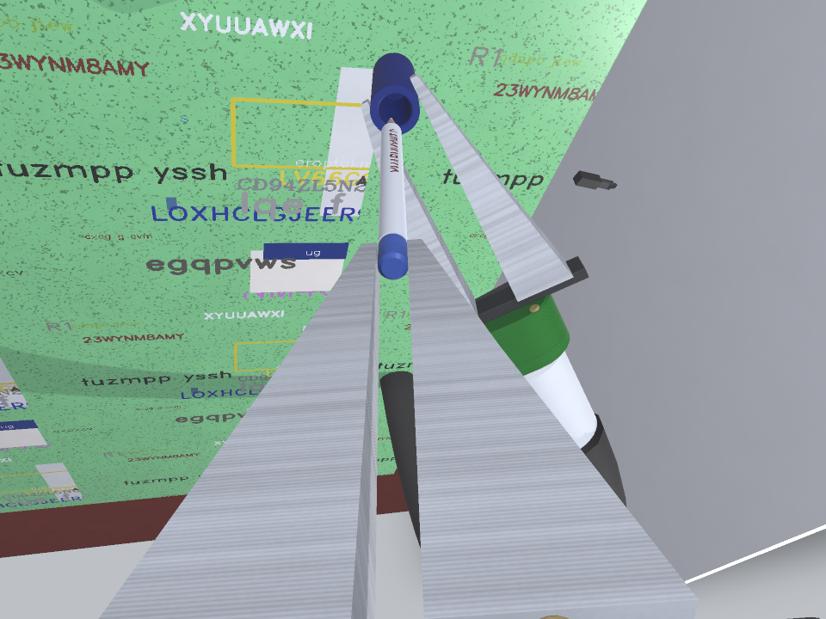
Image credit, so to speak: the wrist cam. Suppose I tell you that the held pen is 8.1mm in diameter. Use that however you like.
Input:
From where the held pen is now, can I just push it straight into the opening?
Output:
Yes. It's lined up and straight, so push it straight in.

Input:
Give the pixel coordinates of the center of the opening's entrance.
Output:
(394, 110)

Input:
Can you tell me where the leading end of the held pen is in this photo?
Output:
(391, 118)

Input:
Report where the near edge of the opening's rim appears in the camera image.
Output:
(394, 94)

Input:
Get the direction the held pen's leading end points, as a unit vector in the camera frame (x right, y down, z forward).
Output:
[-0.03, -0.53, 0.85]

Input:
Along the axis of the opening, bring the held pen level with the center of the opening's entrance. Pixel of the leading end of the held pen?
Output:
(391, 113)

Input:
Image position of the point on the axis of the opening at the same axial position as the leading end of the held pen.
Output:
(395, 115)

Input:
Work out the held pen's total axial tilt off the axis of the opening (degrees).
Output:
0
